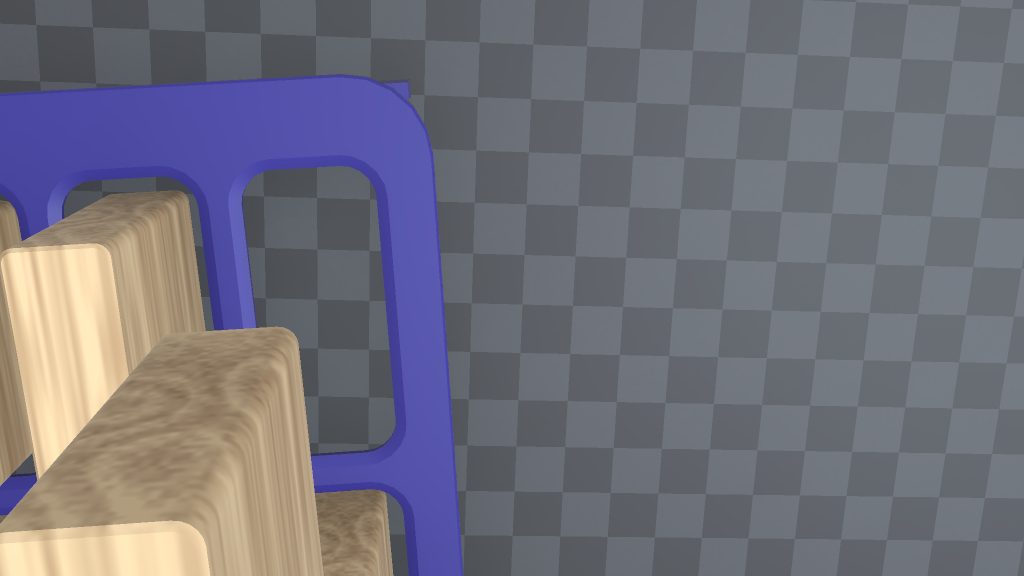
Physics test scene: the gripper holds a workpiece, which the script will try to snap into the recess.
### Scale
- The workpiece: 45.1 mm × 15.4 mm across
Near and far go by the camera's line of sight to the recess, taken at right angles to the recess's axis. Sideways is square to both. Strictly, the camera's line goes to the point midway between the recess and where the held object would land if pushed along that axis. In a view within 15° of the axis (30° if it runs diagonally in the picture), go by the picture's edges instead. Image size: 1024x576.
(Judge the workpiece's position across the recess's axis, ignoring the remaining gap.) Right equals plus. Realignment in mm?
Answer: -2 mm
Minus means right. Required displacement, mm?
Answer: 2 mm
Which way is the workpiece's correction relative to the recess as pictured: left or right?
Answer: Left
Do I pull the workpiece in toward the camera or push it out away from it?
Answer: Pull it in toward the camera, 3 mm.
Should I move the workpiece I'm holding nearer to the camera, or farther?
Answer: I should move it nearer.
